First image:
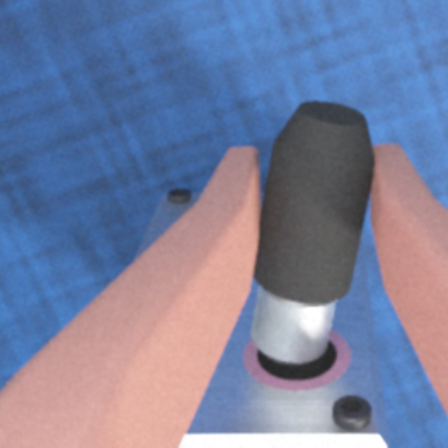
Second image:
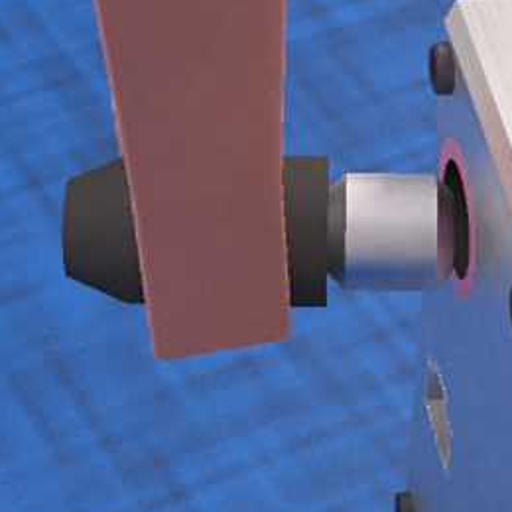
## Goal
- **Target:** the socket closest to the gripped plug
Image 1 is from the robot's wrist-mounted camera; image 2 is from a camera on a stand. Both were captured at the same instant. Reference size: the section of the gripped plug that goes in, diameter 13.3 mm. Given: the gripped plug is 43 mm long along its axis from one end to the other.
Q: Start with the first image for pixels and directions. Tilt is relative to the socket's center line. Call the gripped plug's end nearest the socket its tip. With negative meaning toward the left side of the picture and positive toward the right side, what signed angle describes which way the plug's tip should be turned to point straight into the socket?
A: +10°

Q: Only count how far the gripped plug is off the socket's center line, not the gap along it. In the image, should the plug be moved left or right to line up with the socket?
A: Right

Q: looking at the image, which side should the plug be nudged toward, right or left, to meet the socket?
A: right

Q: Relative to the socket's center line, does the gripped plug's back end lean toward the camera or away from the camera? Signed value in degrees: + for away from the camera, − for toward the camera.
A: 1

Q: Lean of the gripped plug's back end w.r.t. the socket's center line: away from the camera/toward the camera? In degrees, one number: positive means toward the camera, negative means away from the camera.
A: -1
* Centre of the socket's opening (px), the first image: (297, 354)
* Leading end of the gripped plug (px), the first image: (287, 347)
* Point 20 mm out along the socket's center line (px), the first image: (296, 248)
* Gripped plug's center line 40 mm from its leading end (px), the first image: (328, 130)
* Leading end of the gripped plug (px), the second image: (451, 233)
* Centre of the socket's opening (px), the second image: (456, 219)
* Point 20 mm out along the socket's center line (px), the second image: (282, 235)
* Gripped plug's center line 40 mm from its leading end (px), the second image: (96, 228)
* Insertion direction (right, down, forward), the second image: [0.98, -0.08, 0.17]
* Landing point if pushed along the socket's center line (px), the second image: (459, 232)
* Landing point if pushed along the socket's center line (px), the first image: (287, 352)
